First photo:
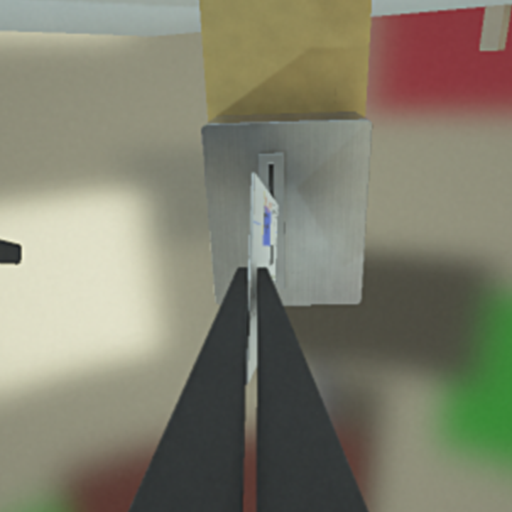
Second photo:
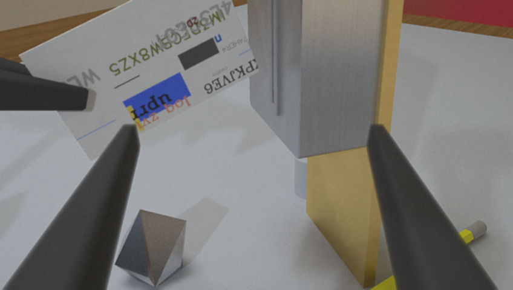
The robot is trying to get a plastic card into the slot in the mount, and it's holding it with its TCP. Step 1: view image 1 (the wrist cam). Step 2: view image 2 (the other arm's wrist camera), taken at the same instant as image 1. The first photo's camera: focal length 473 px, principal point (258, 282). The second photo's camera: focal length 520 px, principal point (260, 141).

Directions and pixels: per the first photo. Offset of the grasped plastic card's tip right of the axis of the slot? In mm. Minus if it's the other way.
2.2
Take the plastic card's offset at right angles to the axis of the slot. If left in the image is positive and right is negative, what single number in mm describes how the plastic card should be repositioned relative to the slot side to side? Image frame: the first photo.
+2.2 mm
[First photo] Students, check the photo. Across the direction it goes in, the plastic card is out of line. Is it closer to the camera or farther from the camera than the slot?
Farther
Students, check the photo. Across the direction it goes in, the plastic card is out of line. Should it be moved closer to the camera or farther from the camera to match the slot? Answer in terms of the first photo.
Closer
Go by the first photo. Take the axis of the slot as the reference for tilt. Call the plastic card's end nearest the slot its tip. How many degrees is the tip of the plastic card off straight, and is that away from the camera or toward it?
20°, away from the camera
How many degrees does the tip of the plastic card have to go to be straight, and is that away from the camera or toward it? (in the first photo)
20°, toward the camera
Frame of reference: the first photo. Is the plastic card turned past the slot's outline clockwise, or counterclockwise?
clockwise
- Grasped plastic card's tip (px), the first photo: (274, 267)
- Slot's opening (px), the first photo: (272, 225)
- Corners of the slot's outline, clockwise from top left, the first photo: (268, 164), (273, 164), (275, 281), (271, 281)
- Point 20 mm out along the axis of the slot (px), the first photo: (271, 240)
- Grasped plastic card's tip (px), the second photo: (238, 18)
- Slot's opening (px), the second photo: (272, 47)
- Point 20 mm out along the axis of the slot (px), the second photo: (229, 52)
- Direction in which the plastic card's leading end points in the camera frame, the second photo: [0.86, -0.48, 0.15]
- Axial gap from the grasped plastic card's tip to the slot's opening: 14.9 mm
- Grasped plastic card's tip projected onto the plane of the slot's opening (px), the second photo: (271, 15)
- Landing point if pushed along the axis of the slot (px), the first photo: (275, 255)
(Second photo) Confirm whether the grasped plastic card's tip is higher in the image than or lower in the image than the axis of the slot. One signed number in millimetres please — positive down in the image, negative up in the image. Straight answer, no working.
-14.0
